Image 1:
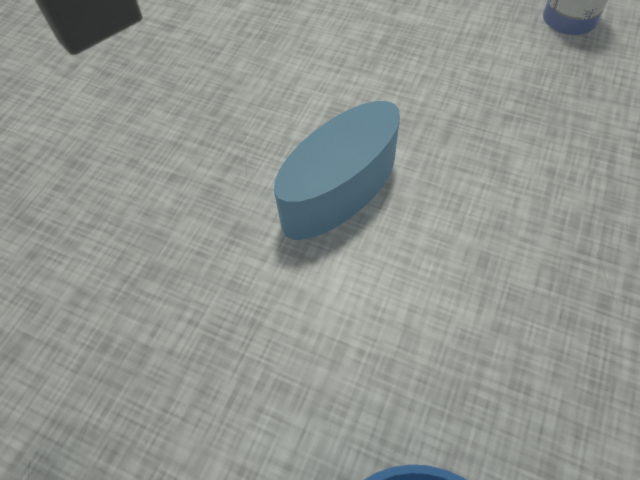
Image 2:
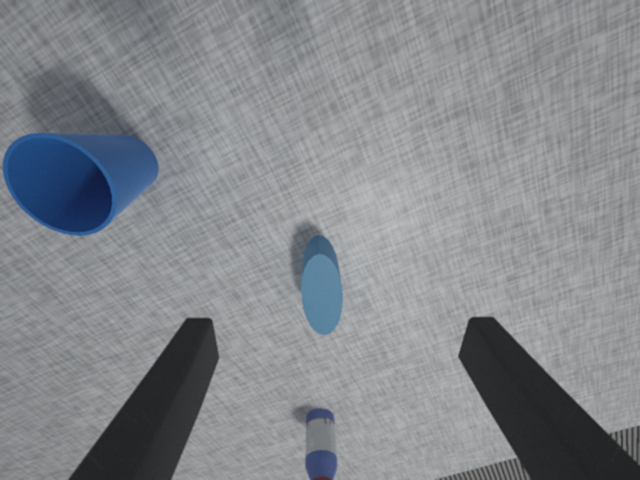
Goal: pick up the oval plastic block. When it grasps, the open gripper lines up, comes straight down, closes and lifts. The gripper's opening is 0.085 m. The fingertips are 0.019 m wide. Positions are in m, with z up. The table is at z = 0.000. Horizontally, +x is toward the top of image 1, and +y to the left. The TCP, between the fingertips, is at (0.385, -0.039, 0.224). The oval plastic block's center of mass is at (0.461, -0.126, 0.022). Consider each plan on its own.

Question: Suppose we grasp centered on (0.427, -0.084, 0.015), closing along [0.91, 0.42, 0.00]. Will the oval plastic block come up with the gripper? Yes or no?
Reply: No

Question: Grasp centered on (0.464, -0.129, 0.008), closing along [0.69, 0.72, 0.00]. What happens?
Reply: It's held firmly, and lifts cleanly.

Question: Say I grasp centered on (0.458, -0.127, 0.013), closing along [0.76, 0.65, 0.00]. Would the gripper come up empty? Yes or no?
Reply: No

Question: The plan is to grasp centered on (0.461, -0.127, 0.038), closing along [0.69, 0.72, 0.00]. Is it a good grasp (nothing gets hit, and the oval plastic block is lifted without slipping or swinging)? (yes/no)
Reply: yes

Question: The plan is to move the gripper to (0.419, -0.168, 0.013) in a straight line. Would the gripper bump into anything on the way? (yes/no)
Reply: yes

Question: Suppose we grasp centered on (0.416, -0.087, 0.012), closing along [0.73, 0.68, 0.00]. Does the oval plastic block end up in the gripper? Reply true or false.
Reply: false

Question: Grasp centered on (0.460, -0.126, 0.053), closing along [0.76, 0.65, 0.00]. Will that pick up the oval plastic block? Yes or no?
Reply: No

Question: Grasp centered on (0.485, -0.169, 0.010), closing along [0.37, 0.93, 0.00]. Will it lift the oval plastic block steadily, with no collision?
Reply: No

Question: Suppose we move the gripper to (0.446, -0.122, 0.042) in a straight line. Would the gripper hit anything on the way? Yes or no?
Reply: No

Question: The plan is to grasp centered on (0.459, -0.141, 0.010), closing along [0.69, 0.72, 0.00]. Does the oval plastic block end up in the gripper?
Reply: Yes

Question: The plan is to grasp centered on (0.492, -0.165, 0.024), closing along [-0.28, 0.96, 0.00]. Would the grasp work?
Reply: No

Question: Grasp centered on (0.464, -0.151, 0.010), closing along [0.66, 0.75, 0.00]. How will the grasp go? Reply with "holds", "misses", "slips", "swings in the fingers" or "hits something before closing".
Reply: holds

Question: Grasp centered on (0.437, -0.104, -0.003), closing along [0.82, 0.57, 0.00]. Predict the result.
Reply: A finger hits the table on the way in.

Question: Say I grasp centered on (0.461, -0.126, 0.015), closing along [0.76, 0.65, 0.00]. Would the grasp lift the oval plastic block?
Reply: Yes
